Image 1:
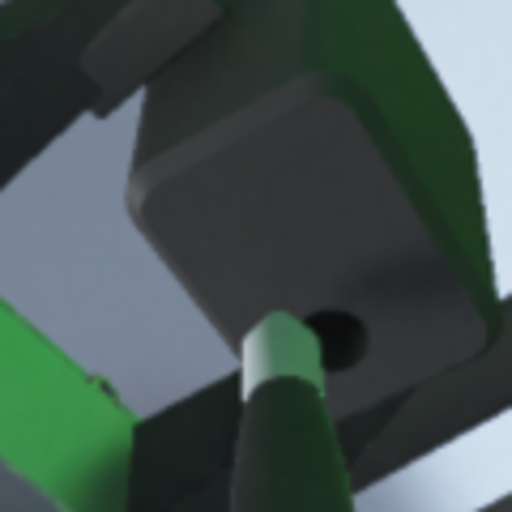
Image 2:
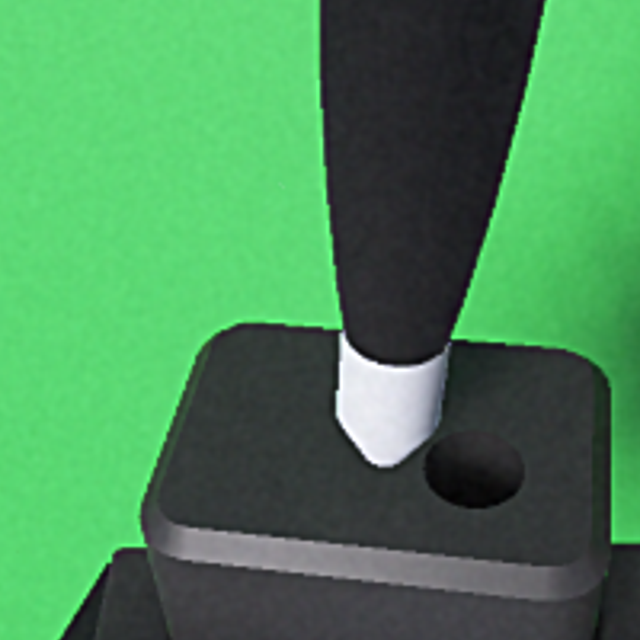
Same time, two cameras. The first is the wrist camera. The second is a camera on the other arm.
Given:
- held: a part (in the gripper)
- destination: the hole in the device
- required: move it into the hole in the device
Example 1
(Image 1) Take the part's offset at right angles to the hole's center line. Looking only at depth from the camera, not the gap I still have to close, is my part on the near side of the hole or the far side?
It's on the near side.

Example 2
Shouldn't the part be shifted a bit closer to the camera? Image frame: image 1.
No

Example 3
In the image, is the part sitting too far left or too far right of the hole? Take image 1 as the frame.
Left

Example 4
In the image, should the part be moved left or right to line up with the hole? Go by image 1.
Right

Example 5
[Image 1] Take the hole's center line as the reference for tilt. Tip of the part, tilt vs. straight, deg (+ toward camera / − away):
3°

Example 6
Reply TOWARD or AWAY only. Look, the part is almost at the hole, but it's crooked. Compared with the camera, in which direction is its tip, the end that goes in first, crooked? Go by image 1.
TOWARD

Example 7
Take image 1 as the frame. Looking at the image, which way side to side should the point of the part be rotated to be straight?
Right
